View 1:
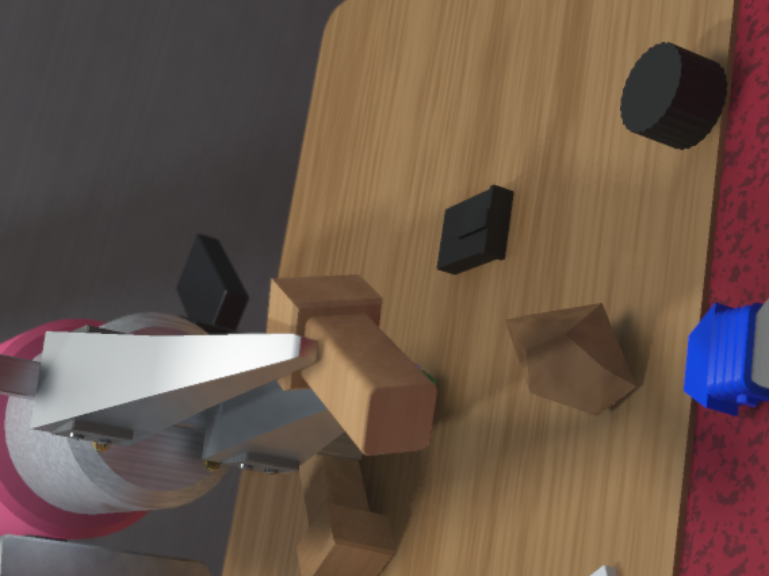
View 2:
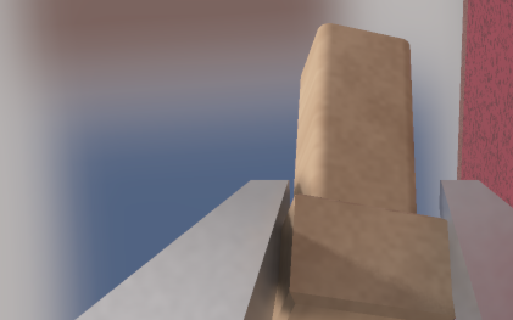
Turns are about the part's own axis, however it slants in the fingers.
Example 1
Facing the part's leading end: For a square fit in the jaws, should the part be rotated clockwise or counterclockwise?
Clockwise
